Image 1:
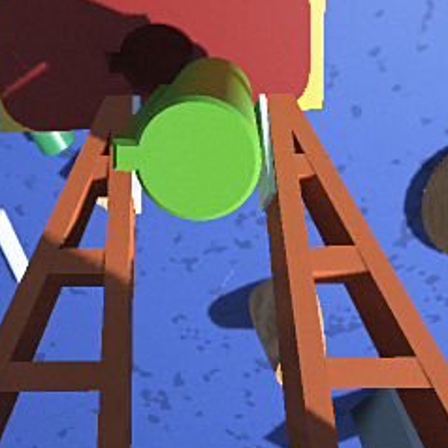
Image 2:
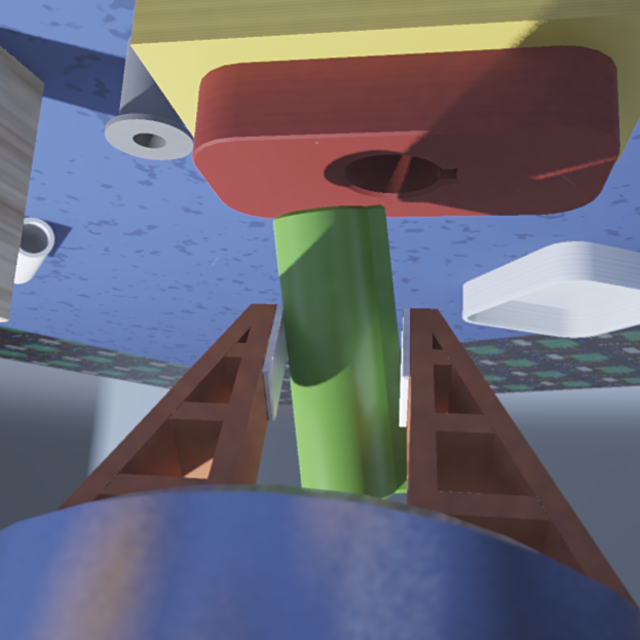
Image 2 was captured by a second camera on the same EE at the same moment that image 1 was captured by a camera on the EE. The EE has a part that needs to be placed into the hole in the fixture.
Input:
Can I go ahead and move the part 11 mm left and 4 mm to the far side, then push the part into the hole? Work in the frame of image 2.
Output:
No. That move goes the wrong way. Swing the part's back end 9° left and 16° to the near side, pivoting on its tip. Twist it 4° counterclockwise, as seen from its back end. Shift the part 11 mm right and 4 mm to the far side. Then slide it straight in.
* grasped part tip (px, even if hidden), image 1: (212, 95)
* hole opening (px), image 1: (156, 60)
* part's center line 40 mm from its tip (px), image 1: (199, 146)
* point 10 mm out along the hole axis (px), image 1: (156, 80)
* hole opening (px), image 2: (392, 178)
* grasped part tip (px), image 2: (320, 212)
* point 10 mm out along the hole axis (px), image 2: (390, 234)
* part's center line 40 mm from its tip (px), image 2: (346, 455)
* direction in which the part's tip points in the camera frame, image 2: [-0.11, -0.99, -0.04]
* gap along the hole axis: 8 mm
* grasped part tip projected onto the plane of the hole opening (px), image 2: (323, 166)
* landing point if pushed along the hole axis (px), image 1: (208, 78)
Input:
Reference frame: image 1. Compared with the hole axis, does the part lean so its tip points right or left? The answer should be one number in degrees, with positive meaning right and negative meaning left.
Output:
6
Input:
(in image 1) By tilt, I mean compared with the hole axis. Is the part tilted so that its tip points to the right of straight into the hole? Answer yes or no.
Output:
yes
